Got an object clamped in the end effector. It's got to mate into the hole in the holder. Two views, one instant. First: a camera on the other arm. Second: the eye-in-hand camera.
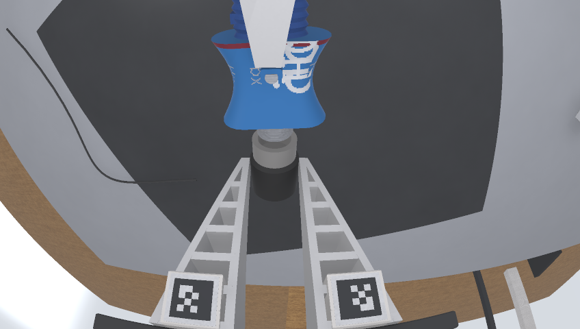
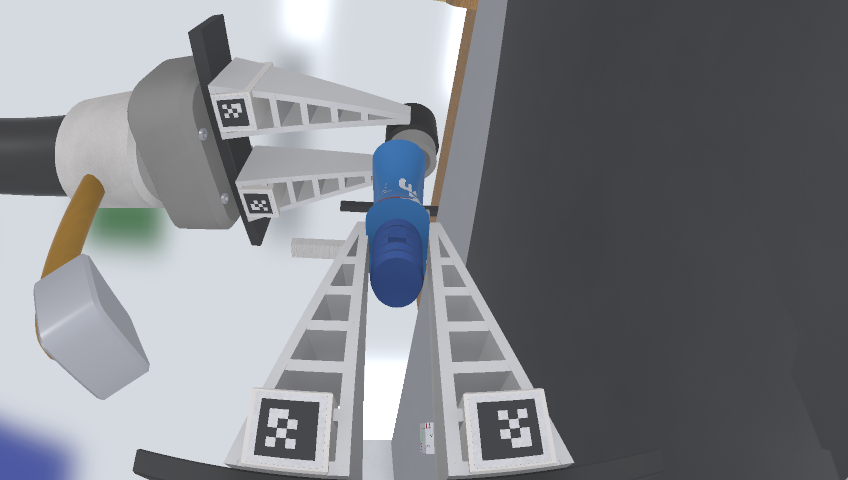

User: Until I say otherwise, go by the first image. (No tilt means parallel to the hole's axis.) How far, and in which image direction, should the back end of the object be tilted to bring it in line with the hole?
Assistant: 3° to the right
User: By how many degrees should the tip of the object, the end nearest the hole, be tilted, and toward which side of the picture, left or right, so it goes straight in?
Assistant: 3° to the left
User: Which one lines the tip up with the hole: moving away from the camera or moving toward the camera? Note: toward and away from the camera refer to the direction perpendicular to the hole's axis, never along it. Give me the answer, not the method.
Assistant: away
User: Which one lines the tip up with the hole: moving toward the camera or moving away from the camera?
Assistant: away
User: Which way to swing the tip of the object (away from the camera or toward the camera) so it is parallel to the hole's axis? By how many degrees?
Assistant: 0 deg
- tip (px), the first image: (275, 131)
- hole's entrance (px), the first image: (274, 137)
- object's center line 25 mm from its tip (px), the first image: (272, 73)
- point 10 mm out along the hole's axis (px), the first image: (274, 118)
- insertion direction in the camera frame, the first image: [-0.04, 0.73, 0.68]
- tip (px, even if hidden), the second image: (398, 173)
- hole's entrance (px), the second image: (412, 162)
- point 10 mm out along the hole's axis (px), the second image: (412, 177)
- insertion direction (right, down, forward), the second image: [-0.04, -0.73, 0.68]
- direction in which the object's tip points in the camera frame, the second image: [-0.04, -0.70, 0.71]
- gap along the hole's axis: 7 mm
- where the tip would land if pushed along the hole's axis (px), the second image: (399, 162)
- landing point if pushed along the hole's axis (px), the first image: (275, 145)
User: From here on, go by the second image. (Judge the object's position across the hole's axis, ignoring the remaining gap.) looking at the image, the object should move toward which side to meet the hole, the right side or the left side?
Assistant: the right side
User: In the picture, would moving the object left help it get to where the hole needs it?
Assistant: No
